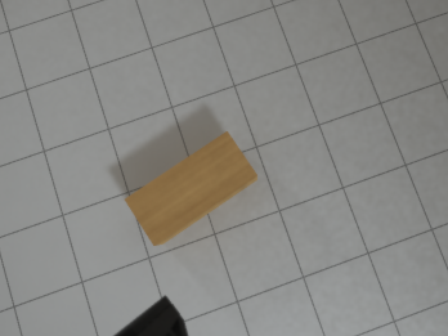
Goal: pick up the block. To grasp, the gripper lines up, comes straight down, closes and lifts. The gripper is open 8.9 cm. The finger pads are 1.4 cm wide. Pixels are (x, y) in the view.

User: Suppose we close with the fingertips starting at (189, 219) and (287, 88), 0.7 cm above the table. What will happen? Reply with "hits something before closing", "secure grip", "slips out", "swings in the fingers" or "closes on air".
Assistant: hits something before closing
